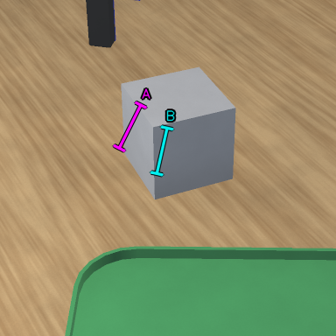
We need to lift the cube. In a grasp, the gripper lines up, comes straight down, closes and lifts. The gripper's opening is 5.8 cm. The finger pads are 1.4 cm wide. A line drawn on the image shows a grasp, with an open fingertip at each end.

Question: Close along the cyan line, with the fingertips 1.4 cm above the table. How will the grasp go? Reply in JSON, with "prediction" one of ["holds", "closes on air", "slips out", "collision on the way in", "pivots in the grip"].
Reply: {"prediction": "collision on the way in"}
